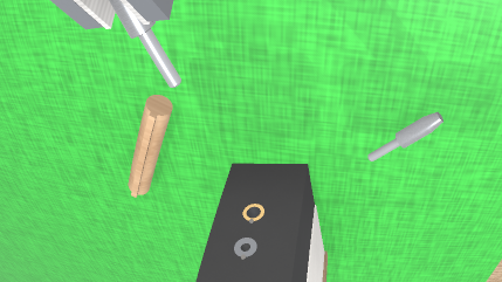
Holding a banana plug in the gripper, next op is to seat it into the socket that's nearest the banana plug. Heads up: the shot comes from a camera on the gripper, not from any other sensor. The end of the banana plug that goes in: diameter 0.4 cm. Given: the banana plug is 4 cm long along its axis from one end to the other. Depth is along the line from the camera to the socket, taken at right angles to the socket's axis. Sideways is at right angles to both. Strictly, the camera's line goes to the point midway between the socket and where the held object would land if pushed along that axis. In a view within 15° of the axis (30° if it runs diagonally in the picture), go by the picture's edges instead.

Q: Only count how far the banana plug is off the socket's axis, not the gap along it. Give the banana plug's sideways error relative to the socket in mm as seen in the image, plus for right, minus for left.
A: -2.2 mm
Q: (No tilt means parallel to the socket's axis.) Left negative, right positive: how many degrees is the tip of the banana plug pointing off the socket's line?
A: 14°
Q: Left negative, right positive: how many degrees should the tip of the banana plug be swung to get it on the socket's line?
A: -14°
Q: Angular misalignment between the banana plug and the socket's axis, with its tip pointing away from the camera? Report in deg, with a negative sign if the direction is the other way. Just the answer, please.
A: -10
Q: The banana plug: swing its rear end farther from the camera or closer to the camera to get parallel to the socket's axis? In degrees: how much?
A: 10° closer
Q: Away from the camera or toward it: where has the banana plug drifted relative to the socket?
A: Toward it
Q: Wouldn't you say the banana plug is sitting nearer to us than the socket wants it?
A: Yes
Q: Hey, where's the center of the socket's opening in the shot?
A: [245, 247]
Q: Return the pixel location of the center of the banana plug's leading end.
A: [176, 84]
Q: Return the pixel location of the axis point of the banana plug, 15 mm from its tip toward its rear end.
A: [148, 39]
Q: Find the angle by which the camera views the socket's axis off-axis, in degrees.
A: 37
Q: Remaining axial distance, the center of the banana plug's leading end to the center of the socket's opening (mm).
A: 83.1 mm
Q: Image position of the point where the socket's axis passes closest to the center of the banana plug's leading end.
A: [182, 77]
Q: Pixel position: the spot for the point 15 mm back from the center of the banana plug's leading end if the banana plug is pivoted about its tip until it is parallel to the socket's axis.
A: [162, 36]
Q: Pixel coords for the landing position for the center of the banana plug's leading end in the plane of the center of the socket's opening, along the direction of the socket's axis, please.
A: [243, 254]
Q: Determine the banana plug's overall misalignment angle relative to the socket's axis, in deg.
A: 17
